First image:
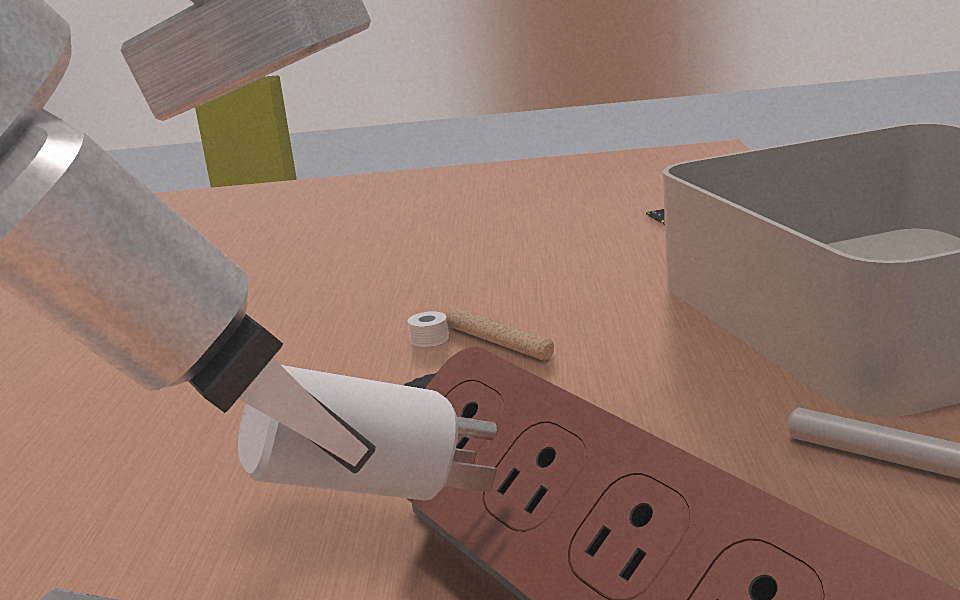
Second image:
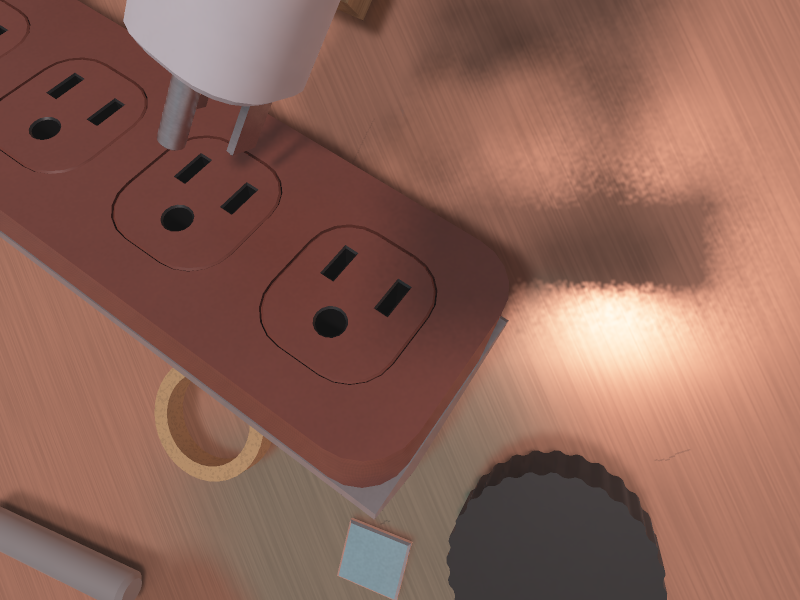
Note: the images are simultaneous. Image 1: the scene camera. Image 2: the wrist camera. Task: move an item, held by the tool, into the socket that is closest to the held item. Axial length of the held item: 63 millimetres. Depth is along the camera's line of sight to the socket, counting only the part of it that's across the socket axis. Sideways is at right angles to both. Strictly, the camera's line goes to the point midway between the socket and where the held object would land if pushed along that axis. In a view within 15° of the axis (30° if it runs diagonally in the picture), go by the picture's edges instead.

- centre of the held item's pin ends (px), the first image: (488, 452)
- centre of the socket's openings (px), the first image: (533, 474)
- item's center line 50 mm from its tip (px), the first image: (307, 427)
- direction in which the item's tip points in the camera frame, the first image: [0.87, 0.19, 0.45]
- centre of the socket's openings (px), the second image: (198, 199)
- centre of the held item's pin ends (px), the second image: (195, 135)
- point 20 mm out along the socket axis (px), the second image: (171, 128)
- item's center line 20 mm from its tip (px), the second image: (225, 34)
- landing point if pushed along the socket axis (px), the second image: (214, 192)
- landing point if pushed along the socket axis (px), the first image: (523, 482)

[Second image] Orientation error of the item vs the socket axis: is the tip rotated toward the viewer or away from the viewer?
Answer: toward

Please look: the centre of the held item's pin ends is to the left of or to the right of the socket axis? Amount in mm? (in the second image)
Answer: right, 3 mm

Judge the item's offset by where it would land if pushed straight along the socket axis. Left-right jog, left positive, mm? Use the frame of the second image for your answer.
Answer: 3 mm

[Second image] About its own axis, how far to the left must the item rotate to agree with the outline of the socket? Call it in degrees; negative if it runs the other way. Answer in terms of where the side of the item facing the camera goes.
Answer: -1

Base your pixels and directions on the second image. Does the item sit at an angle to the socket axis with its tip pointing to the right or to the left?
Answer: left

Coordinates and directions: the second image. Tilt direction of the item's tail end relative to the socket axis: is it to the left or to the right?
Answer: right
